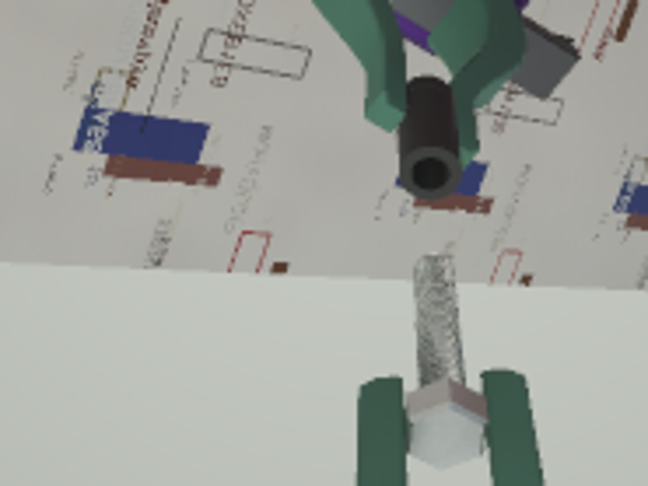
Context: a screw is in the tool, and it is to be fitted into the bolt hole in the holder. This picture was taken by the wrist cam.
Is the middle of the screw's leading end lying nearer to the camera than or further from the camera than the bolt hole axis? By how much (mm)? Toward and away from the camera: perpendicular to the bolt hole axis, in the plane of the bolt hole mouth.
1.1 mm nearer

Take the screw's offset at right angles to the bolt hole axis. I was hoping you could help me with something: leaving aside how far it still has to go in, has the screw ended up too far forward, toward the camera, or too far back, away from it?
forward
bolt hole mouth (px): (430, 173)
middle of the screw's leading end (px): (433, 268)
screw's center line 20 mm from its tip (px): (440, 369)
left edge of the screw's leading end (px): (413, 270)
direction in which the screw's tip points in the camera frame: [-0.01, -0.40, 0.92]
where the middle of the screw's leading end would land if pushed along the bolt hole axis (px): (427, 168)
